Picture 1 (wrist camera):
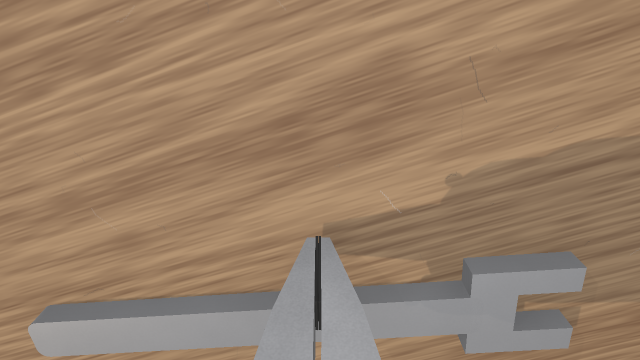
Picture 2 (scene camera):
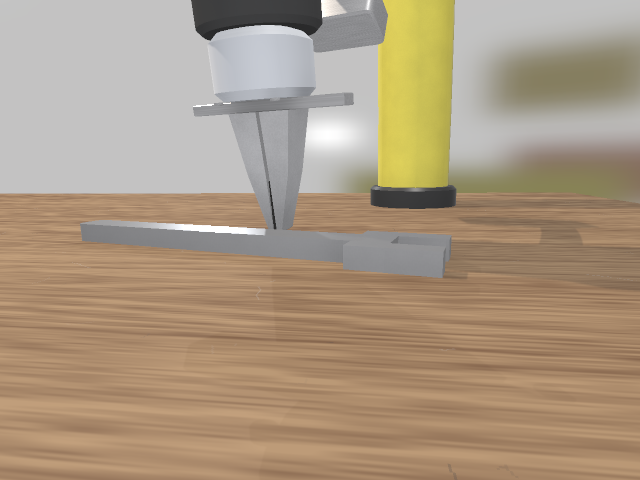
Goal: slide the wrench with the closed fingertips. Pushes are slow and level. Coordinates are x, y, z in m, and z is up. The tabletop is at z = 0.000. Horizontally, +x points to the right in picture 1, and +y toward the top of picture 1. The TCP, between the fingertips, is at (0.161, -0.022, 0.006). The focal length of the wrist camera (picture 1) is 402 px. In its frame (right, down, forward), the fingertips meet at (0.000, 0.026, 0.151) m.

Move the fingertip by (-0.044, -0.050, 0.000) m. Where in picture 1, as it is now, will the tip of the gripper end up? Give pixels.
(215, 347)

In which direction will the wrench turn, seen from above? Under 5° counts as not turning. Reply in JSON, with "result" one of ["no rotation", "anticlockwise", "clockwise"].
{"result": "anticlockwise"}
